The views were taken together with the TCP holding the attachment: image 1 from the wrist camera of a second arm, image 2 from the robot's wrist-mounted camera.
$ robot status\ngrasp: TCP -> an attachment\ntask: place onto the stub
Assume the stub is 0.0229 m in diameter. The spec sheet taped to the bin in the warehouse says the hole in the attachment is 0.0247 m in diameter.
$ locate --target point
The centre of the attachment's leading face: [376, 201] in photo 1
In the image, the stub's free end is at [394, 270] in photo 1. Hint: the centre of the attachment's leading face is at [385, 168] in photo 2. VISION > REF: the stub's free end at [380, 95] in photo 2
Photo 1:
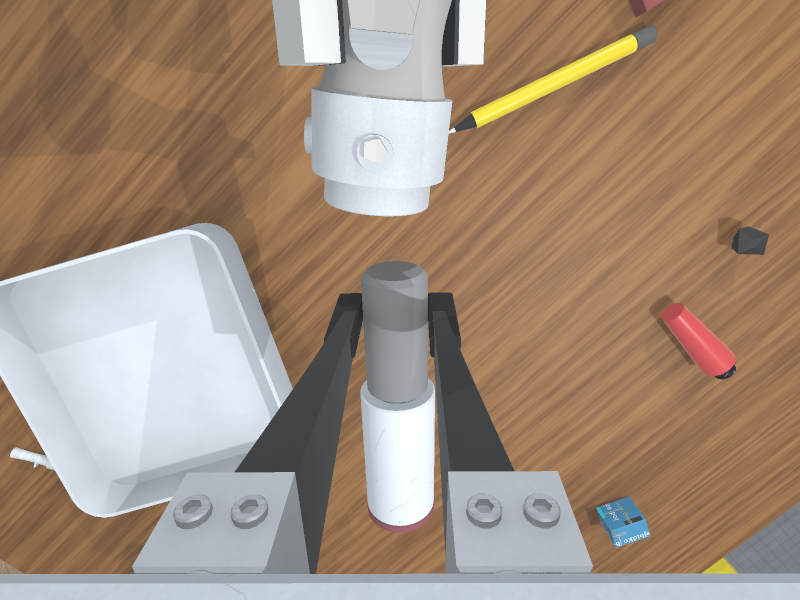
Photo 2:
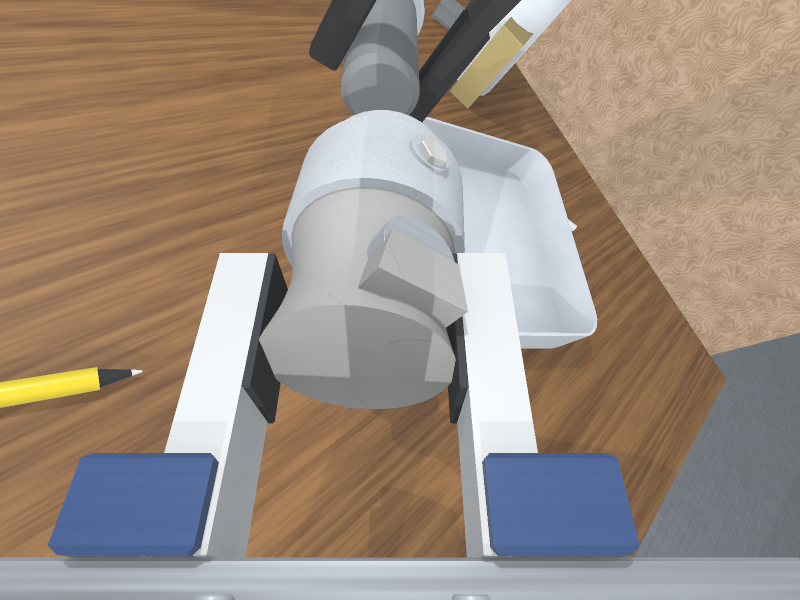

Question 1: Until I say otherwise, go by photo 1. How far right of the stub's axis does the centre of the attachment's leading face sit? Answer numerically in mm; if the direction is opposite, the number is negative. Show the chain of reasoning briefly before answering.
Leading end at [376, 201], stub at [394, 270]
Gap along the axis ≈ 22.5 mm
Pushed straight on, it lands at [379, 265]
Its miss has a component of 14.7 px left
Scale that way ≈ 2.91 px/mm
Offset = 14.7 / 2.91 = 5.1 mm
=> -5.1
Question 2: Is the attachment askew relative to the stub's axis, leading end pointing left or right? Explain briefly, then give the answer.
Leading end at [376, 201]
50 mm back along its center line: [386, 27]
If it were straight, that would be at [369, 27]
The difference has a component of 17.1 px right
At about 3.52 px/mm, that's 17.1 / 3.52 = 4.9 mm
Its rear end leans asin(4.9 / 50) = 6° that way, so its leading end points left
=> left
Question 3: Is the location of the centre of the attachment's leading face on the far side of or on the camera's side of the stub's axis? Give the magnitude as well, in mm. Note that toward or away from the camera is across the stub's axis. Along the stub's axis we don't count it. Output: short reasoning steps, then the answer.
Photo 1: leading end at [376, 201], stub at [394, 270]
Photo 2: leading end at [385, 168], stub at [380, 95]
Let g be the gap along the axis, d the offset away from photo 1's camera, and s the offset to the right in photo 1
s ≈ -5.0 mm
In photo 1 it looks 23.0 mm out along the axis: 0.93 g + 0.36 d + 0.01 s = 23.0
In photo 2 it looks 18.1 mm out along the axis: 0.54 g + 0.76 d - 0.37 s = 18.1
Solving: g = 22.8 mm, d = 5.2 mm
=> 5.2 mm to the far side
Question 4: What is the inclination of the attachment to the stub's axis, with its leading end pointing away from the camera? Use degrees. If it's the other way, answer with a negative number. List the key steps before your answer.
If it were straight, the attachment would be seen about 77° from end-on
It's seen about 75° from end-on
Its rear end leans 77 - 75 = 2° towards the camera, so its leading end points away from the camera
=> 2
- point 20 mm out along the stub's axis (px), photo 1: [392, 212]
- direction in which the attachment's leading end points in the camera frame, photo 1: [-0.09, 0.89, 0.44]
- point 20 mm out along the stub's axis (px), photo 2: [378, 139]
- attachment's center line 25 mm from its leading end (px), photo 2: [376, 230]
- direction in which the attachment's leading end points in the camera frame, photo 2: [0.06, -0.78, 0.62]
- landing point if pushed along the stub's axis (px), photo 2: [386, 117]
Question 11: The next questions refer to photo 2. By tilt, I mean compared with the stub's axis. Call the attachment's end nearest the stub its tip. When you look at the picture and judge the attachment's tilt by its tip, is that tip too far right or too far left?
The tip is too far right.
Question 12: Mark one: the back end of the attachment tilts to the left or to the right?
left
